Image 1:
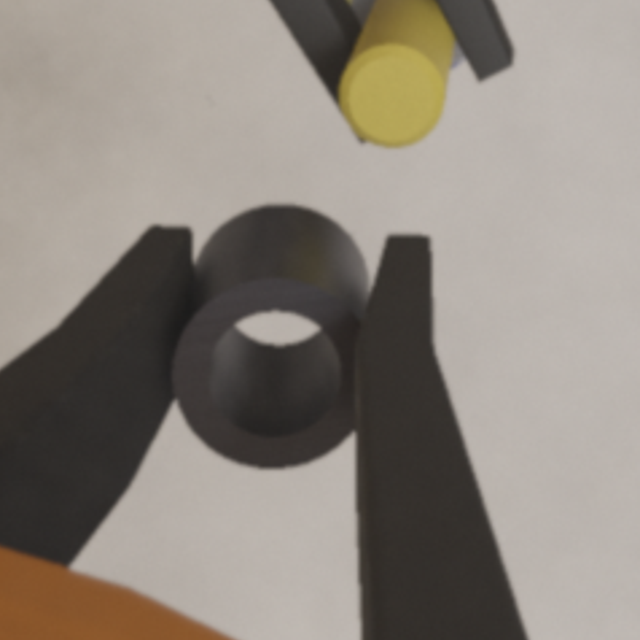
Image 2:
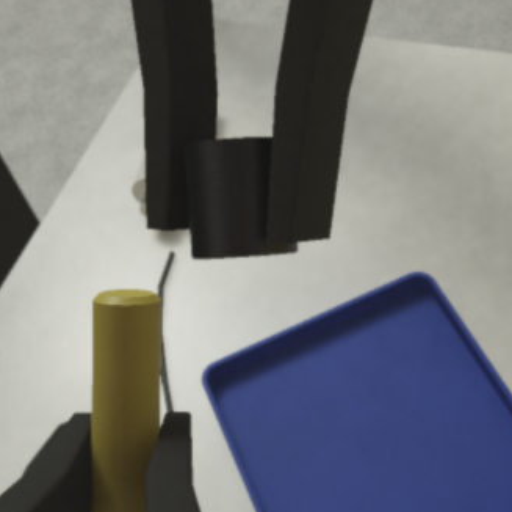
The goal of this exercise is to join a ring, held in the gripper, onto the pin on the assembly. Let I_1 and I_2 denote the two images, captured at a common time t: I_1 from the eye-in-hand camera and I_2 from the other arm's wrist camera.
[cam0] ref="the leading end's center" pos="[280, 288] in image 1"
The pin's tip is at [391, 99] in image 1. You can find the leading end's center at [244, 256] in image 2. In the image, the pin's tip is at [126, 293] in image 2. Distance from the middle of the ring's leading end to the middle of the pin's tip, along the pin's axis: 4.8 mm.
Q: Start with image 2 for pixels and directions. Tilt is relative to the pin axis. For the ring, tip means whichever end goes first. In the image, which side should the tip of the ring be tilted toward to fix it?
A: Left
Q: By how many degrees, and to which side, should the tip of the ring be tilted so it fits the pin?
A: 4° to the left
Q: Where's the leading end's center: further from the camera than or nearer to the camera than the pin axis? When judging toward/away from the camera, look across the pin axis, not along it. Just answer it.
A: Further
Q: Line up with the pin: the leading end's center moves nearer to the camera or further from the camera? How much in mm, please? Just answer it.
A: 8.8 mm nearer
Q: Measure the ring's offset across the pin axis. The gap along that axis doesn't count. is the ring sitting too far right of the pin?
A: yes
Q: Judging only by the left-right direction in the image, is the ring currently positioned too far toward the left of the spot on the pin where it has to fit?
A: No
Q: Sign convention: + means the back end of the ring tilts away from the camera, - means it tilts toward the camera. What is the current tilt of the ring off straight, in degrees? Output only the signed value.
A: +5
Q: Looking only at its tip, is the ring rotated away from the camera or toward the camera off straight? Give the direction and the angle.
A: Toward the camera, 5°
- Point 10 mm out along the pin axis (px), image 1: [383, 127]
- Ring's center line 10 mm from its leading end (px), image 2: [240, 194]
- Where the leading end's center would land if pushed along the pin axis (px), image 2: [244, 285]
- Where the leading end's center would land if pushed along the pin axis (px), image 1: [287, 270]
